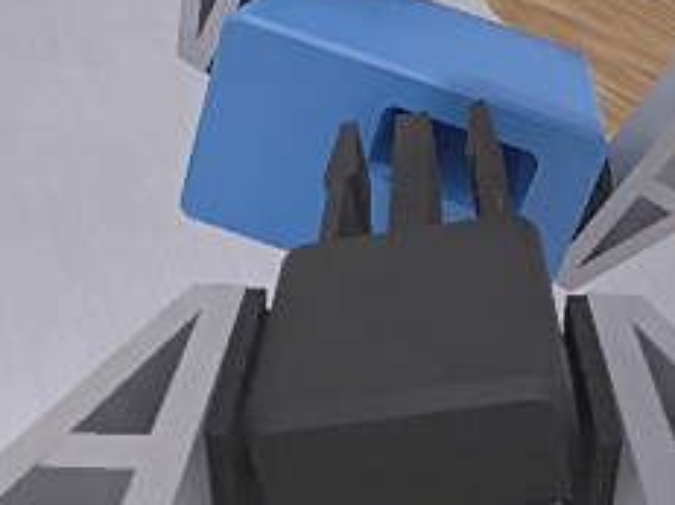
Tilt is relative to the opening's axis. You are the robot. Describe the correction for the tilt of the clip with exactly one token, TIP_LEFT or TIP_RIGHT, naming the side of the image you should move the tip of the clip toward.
TIP_RIGHT
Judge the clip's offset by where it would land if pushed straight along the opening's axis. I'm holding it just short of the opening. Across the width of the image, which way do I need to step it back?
To the right.
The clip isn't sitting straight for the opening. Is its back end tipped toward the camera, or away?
Away
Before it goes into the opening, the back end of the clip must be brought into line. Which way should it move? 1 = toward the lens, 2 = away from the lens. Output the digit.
1
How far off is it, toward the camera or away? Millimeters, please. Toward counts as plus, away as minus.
+2.0 mm
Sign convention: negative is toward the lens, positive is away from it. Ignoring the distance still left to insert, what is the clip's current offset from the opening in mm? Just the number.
-2.0
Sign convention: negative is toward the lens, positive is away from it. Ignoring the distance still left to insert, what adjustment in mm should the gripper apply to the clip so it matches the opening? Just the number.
2.0
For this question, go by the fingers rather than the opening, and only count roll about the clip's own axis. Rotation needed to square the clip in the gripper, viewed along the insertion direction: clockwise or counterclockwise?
Clockwise
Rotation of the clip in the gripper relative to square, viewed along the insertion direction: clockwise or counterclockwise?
Counterclockwise
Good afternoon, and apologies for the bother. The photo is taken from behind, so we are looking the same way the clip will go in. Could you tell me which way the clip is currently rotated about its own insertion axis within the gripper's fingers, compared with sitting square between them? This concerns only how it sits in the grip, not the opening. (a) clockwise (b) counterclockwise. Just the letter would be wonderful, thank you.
b
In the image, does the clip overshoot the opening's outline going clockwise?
No.
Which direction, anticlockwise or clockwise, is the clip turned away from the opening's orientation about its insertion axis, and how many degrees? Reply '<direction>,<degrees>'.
anticlockwise,28
